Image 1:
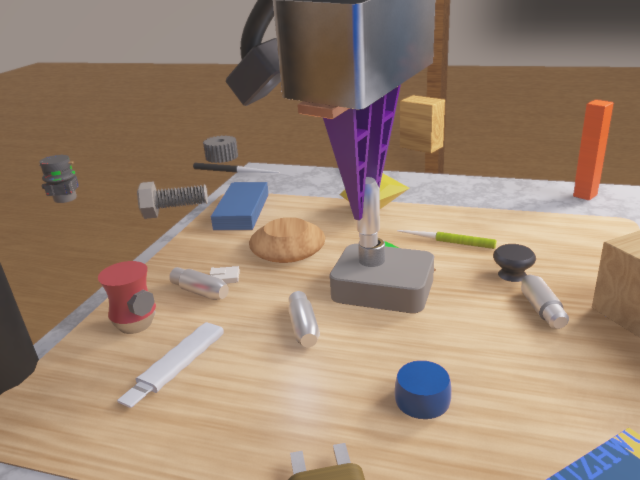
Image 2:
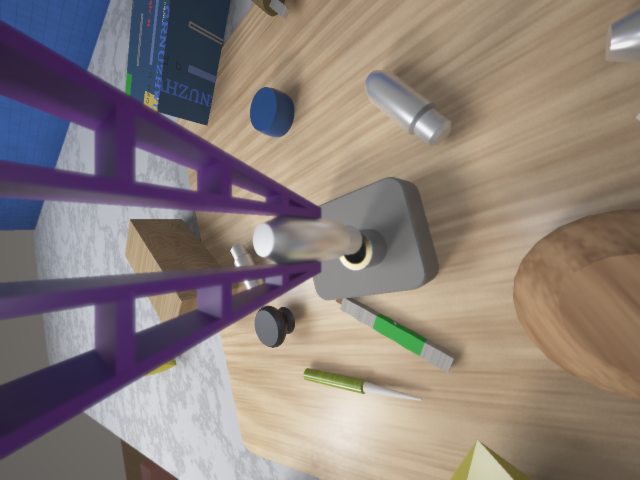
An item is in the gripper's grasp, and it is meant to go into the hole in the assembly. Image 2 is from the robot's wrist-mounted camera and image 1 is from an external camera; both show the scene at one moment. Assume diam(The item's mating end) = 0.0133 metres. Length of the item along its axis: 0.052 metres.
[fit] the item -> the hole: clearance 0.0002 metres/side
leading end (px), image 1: (368, 244)
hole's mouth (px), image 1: (371, 242)
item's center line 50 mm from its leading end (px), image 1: (367, 183)
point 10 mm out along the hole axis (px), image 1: (371, 230)
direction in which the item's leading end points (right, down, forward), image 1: [0.06, 0.85, 0.52]
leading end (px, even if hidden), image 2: (352, 239)
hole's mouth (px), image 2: (354, 250)
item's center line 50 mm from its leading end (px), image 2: (268, 239)
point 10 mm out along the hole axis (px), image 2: (342, 252)
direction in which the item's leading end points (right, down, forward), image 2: [0.65, 0.00, 0.76]
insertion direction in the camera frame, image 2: [0.63, -0.07, 0.78]
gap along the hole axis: 0.7 mm
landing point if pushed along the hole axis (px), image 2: (353, 239)
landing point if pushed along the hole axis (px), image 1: (368, 245)
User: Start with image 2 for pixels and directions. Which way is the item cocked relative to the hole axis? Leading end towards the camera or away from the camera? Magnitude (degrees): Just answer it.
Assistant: towards, 1.5°
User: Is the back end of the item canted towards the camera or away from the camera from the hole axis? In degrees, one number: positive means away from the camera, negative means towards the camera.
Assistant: 1.5
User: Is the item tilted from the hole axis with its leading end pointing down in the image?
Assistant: yes
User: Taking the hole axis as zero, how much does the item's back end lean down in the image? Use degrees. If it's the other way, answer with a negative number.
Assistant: -4.0
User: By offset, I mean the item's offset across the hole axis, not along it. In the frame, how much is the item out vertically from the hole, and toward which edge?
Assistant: 5.0 mm, toward the top edge
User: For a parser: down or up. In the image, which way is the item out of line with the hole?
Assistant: up
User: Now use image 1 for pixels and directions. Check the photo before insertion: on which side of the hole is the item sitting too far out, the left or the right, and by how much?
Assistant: The left, 2.2 mm
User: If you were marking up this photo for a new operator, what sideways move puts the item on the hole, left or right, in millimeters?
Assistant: Right, 2.2 mm
